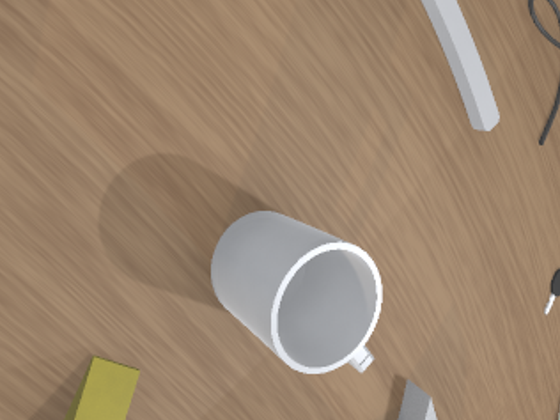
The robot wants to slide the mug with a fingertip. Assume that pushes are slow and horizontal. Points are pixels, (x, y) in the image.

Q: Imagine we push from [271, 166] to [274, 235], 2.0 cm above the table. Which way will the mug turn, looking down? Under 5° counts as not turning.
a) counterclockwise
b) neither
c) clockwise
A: b
